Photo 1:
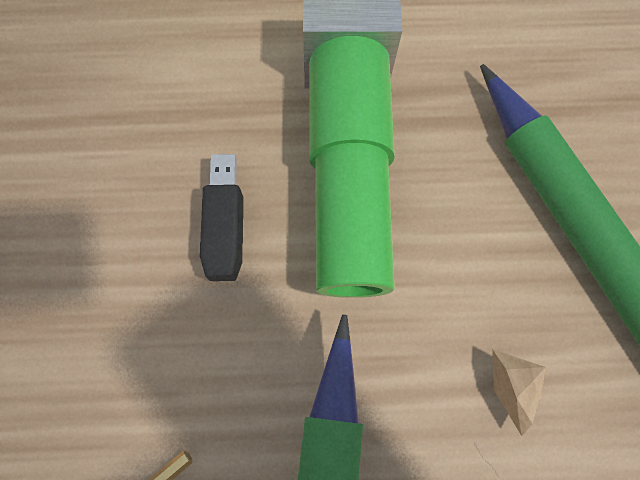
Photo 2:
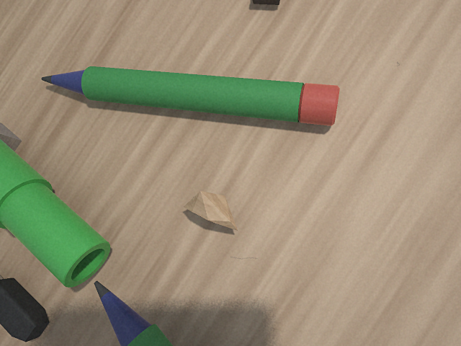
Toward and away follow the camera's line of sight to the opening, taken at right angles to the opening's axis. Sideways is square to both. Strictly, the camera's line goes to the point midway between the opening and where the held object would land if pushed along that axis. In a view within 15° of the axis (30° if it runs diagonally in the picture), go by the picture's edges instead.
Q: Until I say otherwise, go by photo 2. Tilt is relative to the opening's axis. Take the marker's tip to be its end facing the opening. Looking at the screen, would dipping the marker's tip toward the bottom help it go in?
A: Yes
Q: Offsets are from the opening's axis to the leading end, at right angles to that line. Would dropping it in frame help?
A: No
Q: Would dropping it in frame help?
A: No
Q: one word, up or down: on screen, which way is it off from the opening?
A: down
